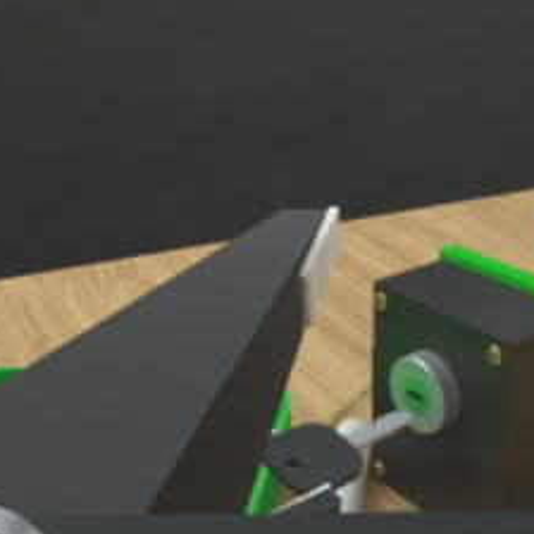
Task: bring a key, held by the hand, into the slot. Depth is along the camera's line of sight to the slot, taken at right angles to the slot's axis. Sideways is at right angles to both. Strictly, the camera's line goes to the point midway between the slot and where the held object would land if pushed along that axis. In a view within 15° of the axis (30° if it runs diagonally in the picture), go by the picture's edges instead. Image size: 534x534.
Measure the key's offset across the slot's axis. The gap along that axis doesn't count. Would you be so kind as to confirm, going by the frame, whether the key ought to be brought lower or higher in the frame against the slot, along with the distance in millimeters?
Higher, 4 mm
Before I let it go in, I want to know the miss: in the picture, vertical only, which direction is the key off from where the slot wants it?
Down
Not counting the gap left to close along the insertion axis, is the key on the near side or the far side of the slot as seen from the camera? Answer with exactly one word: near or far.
near
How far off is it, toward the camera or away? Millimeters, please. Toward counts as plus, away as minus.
+5 mm
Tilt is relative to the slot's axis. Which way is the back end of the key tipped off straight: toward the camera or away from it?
The back end is tipped toward the camera.
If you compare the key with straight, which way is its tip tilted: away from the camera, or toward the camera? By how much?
Away from the camera, 5 degrees
